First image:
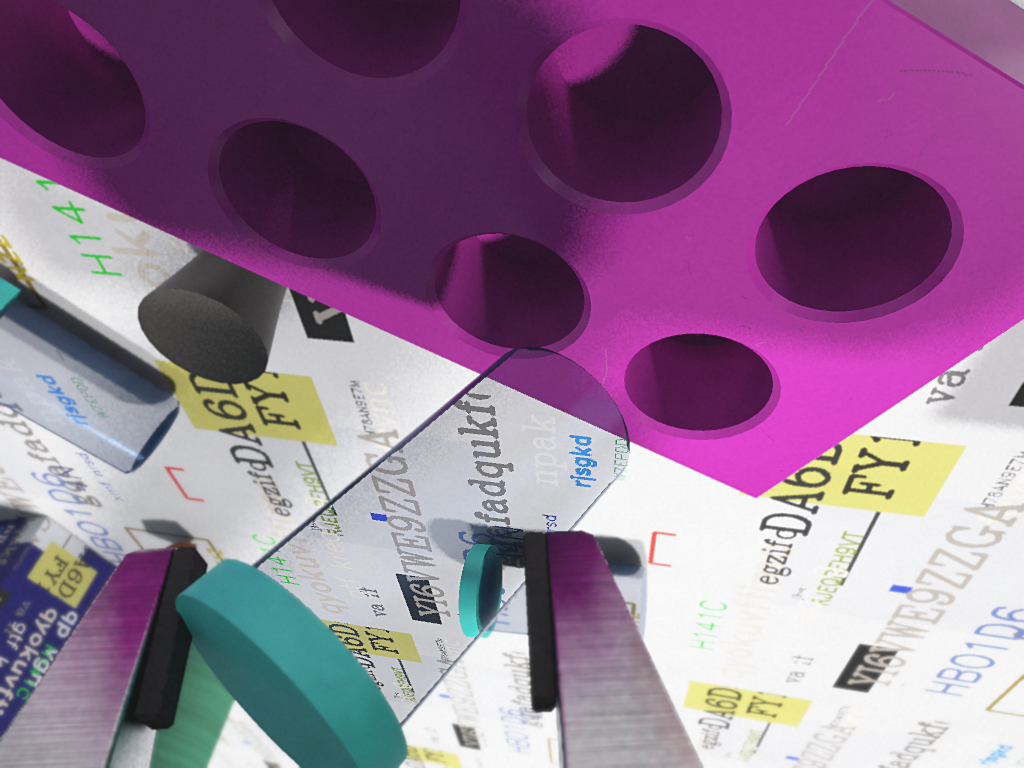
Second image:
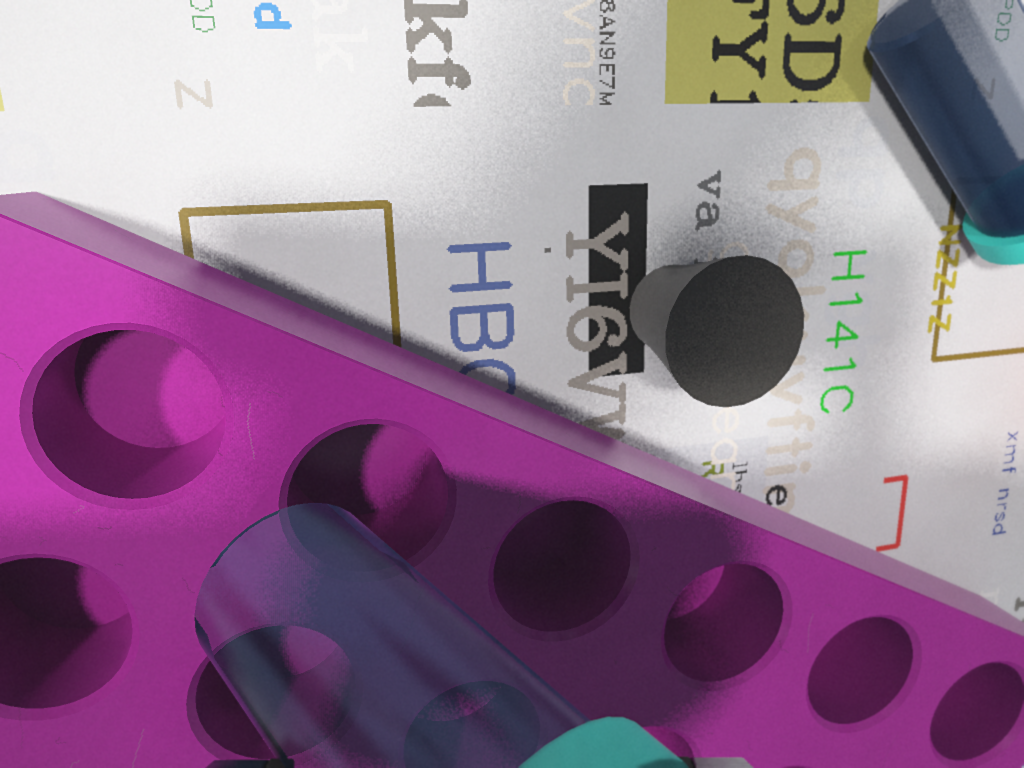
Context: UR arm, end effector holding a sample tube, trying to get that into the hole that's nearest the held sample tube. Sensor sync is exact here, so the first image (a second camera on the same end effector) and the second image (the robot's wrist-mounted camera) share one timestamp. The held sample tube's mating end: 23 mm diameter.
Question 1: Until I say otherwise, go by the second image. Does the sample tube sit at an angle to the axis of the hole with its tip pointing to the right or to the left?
Left
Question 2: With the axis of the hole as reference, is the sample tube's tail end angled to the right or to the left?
Right
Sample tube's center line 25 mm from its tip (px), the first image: x=442, y=531
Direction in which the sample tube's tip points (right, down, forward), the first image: [0.60, -0.53, 0.60]
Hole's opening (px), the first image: x=507, y=300
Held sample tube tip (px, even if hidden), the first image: x=561, y=414
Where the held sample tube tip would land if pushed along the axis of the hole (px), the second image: x=288, y=512
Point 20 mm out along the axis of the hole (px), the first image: x=479, y=395
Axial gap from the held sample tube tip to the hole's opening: 21.7 mm
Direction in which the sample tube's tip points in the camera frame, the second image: [-0.65, -0.32, 0.69]
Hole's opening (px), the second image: x=370, y=502
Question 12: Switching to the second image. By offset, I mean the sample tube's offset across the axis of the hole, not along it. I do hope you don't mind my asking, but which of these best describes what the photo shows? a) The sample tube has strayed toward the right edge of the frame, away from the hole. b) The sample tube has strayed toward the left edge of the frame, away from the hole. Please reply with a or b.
b
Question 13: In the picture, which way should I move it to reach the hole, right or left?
right
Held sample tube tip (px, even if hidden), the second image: x=286, y=585
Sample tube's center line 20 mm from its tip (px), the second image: x=372, y=680
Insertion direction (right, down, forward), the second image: [-0.26, -0.26, 0.93]
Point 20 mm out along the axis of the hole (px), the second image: x=384, y=565
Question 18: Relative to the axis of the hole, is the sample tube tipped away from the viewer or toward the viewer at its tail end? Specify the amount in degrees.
8.7 deg away
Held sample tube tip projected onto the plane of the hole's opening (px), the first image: x=582, y=307
